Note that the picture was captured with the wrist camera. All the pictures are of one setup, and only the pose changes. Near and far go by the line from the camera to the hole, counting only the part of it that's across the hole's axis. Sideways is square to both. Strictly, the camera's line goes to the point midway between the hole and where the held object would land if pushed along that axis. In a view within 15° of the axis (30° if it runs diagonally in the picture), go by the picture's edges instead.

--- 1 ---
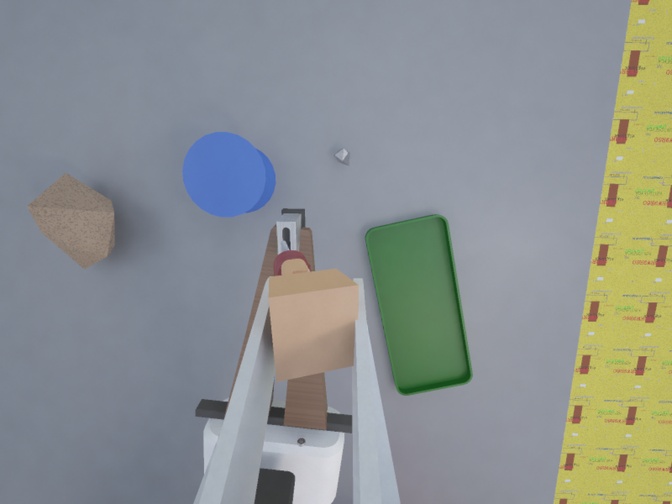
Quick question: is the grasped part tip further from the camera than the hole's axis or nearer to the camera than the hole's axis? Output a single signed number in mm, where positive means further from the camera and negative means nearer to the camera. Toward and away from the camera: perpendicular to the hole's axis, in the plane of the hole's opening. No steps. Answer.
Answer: 1
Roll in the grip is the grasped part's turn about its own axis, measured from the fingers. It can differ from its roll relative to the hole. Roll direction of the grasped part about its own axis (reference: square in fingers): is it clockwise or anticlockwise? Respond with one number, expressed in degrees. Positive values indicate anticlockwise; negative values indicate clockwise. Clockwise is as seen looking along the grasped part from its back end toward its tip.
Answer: 2
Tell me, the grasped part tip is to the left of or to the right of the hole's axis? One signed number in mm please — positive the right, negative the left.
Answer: 2
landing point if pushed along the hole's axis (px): (288, 245)

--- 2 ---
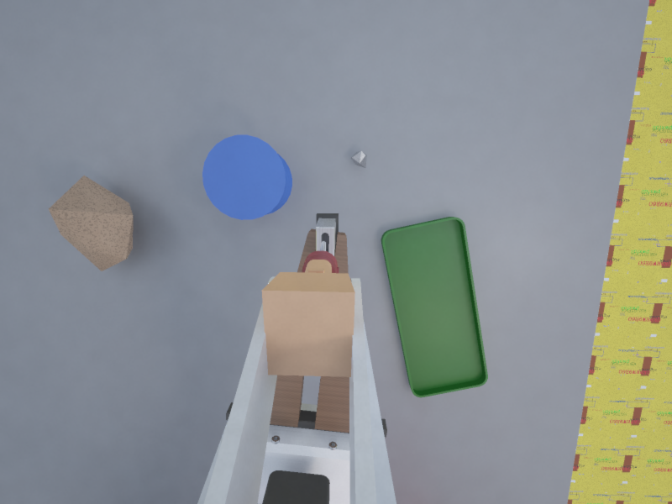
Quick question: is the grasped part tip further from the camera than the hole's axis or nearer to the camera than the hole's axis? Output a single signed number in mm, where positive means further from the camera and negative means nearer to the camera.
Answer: 0
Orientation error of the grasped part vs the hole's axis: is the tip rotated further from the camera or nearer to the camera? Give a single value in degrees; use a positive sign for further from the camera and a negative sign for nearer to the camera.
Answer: 0
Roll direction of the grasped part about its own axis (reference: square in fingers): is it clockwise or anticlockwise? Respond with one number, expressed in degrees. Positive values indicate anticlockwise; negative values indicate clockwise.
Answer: 0
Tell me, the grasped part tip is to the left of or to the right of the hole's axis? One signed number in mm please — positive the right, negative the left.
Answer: 0
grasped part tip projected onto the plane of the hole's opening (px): (325, 246)
